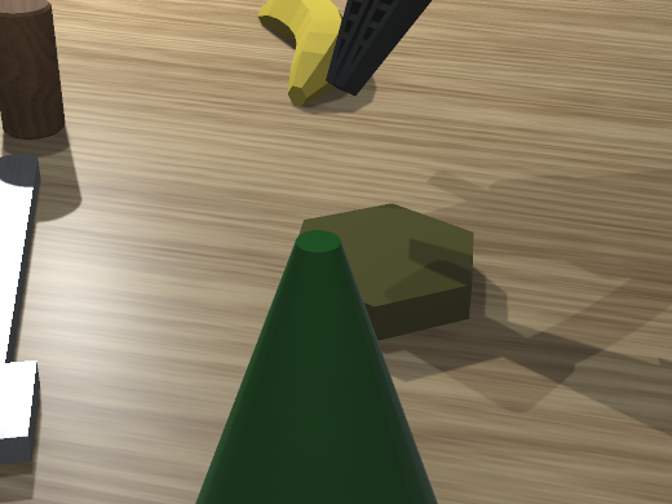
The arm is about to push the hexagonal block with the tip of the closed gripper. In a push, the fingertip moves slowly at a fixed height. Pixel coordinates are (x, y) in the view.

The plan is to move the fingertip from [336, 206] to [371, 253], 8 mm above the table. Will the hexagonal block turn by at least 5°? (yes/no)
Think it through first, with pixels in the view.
In the view, it goes mostly down.
The center of mass is at [383, 267].
The push's line passes through the center of mass.
Pushing down, through the center of mass, slides it with almost no turn.
Answer: no
